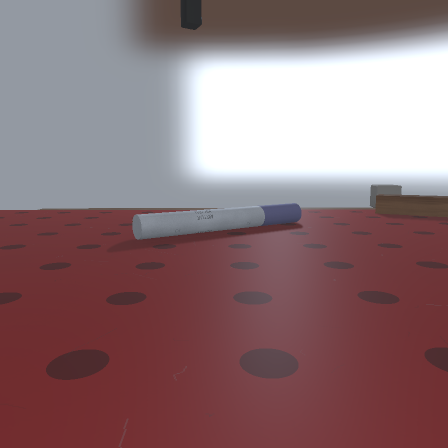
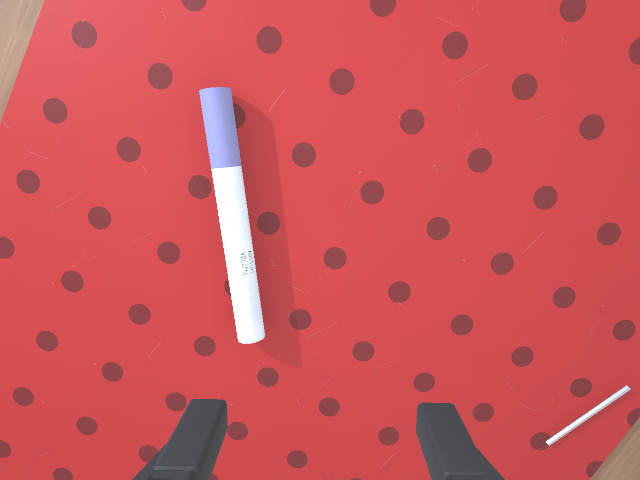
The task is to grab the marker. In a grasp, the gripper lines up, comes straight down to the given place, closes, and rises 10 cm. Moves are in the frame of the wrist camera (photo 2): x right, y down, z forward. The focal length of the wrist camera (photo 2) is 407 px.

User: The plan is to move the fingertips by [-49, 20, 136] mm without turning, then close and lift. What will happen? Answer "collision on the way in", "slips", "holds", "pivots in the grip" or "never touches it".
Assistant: never touches it

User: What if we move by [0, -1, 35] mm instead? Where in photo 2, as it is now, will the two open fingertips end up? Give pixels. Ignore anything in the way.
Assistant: [249, 370] and [393, 372]

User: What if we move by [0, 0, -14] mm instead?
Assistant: [214, 439] and [429, 443]

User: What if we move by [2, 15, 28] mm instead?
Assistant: [250, 423] and [402, 425]
